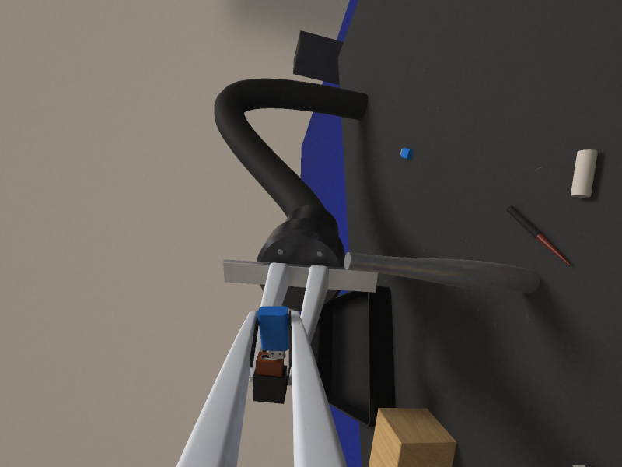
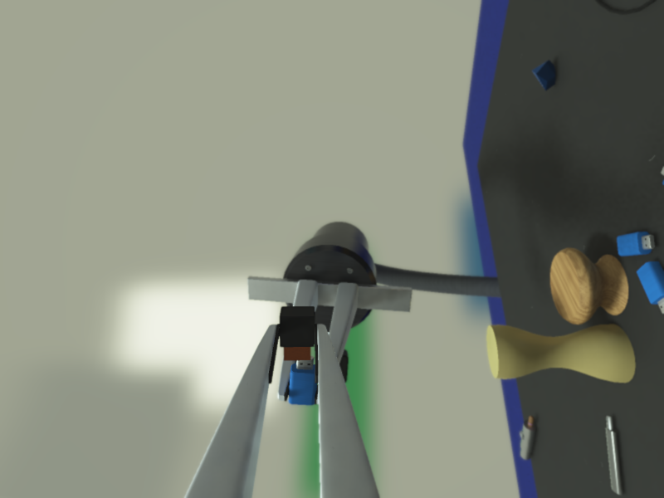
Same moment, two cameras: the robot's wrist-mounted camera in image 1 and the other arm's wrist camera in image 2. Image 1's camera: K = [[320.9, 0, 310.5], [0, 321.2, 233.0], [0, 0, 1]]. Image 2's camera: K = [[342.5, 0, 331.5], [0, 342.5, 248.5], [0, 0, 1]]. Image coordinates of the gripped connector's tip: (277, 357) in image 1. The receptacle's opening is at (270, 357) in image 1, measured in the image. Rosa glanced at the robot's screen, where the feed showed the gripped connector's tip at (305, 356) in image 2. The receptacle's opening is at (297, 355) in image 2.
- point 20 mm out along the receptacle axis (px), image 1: (269, 322)
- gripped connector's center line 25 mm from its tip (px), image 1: (273, 315)
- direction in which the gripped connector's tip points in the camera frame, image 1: [0.04, 0.92, 0.40]
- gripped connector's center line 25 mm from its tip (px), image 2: (302, 395)
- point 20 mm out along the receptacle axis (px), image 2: (297, 390)
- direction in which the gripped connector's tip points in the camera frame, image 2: [0.10, -0.91, -0.39]
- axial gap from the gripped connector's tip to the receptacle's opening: 1.3 mm
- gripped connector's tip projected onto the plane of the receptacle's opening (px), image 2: (305, 354)
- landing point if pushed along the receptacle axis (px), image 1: (277, 359)
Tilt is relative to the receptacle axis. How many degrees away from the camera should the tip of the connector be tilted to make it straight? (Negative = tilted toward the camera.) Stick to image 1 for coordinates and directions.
-4.5°
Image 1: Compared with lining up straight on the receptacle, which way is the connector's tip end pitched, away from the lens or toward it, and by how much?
Away from the lens, 4.5°
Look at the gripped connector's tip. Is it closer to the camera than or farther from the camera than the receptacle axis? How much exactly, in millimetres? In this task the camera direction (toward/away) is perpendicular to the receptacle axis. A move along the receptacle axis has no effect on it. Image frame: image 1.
closer, 1.8 mm
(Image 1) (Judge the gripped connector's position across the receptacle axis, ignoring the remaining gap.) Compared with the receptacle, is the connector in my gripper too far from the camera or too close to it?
It's too close to the camera.
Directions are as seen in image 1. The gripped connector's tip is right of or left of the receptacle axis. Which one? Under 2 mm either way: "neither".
right
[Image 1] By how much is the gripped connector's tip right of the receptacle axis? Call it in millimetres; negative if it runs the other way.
3.7
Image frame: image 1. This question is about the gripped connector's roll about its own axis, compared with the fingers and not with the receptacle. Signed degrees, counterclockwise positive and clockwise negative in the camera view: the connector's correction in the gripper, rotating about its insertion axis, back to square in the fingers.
7.7°
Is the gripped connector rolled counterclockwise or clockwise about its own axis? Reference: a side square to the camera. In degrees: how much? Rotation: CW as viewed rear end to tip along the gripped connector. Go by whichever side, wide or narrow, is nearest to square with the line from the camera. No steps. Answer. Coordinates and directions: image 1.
clockwise, 13.5°
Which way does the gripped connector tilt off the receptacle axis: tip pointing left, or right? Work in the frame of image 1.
right
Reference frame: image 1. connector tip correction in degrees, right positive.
-4.5
